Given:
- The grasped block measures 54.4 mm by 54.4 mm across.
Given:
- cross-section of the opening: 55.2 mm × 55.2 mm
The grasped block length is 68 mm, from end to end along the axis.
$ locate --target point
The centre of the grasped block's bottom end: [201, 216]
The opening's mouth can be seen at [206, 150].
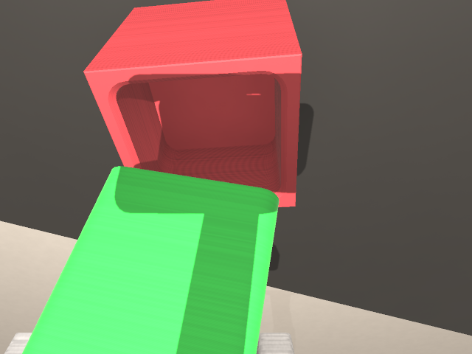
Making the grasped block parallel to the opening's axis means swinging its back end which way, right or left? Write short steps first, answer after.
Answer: Leading end at [201, 216]
30 mm back along its center line: [177, 299]
If it were straight, that would be at [191, 292]
The difference has a component of 13.2 px left
At about 3.22 px/mm, that's 13.2 / 3.22 = 4.1 mm
Its back end leans asin(4.1 / 30) = 8° that way, so its leading end points right
Final answer: Right
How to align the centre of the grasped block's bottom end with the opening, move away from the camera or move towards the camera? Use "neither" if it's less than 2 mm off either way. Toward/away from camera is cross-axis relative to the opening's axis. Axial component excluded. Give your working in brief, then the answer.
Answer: Leading end at [201, 216], opening at [206, 150]
Gap along the axis ≈ 17.1 mm
Pushed straight in, it lands at [205, 184]
Its miss has a component of 33.2 px away from the camera
Scale that way ≈ 1.91 px/mm
Offset = 33.2 / 1.91 = 17.4 mm
Final answer: Towards
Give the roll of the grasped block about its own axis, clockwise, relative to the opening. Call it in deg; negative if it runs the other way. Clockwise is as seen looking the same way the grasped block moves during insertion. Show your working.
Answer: Across its leading end, its midline runs from [132, 204] to [274, 228]
Matched to the opening, that would run from [134, 207] to [274, 226]
So it's rolled about 5° clockwise
Final answer: 5
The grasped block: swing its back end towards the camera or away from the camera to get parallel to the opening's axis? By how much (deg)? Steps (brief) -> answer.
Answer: If it were straight, the grasped block would be seen about 50° from end-on
It's seen about 66° from end-on
Its back end leans 66 - 50 = 16° away from the camera, so its leading end points towards the camera
Final answer: 16 degrees towards
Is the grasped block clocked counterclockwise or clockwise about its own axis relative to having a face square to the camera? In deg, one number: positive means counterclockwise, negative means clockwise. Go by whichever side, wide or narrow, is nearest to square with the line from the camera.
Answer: 14
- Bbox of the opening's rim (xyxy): [108, 75, 281, 204]
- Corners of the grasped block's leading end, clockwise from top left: [106, 162], [280, 190], [270, 255], [149, 233]
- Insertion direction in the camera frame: [0.02, -0.68, 0.73]
